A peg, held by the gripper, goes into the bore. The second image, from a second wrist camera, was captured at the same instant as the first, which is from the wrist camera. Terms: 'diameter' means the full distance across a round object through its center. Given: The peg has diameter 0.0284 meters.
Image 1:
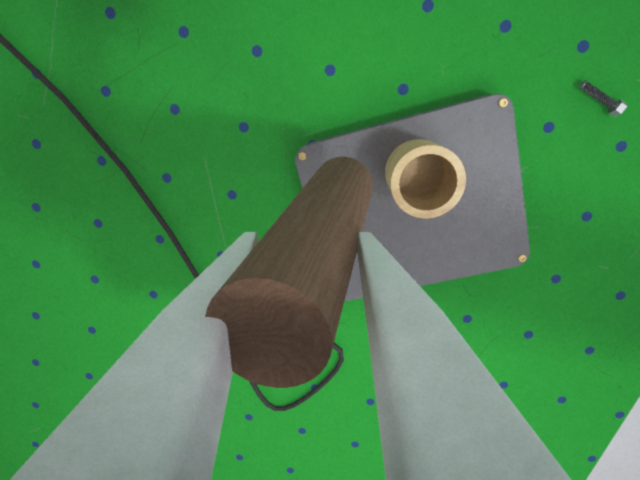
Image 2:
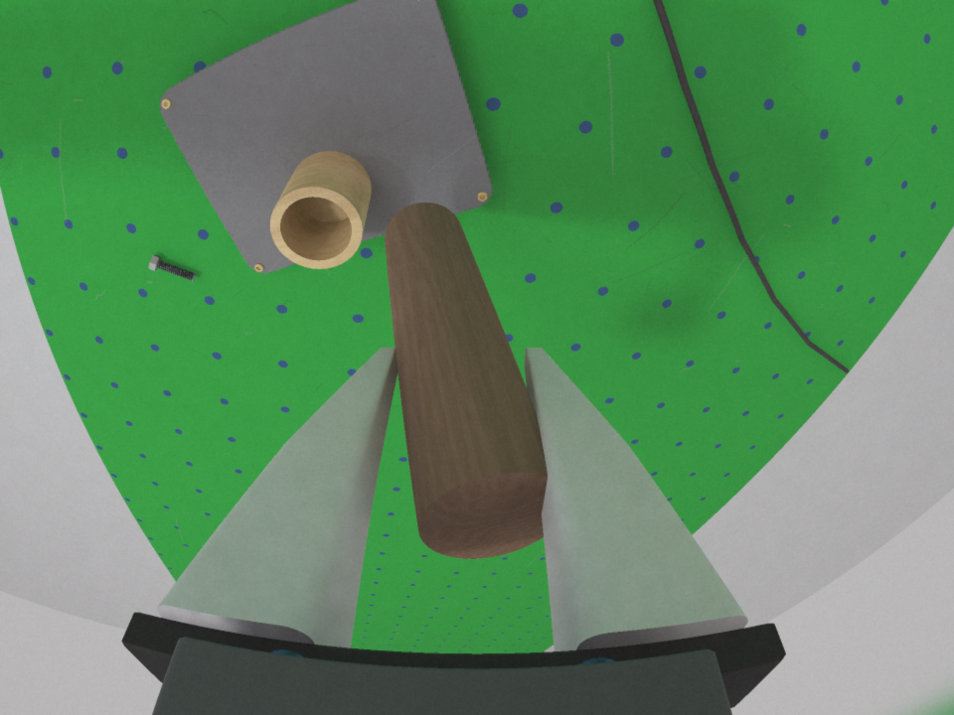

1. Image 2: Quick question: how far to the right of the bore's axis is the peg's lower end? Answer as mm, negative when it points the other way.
40.7

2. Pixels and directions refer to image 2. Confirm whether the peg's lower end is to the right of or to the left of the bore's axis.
right

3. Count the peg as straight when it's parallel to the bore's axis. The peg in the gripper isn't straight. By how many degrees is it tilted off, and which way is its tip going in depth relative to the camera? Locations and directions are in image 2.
7°, tip away from the camera

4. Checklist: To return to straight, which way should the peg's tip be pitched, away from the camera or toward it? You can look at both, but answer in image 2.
The tip should be pitched 7° toward the camera.

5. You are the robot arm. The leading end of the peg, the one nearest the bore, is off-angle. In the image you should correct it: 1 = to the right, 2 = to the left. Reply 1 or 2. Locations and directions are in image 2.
1
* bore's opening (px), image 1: (428, 182)
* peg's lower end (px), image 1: (342, 186)
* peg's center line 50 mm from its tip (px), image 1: (324, 223)
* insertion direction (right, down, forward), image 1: [0.08, -0.32, 0.94]
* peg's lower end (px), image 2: (424, 238)
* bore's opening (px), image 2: (315, 229)
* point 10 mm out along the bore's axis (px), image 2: (310, 243)
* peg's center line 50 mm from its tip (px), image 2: (442, 315)
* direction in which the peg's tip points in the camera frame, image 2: [-0.19, -0.62, 0.76]
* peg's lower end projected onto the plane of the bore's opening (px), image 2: (424, 222)
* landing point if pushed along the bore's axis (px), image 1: (343, 181)

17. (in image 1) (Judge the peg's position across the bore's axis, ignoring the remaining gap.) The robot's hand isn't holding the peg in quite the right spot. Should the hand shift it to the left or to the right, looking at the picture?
It should shift it to the right.
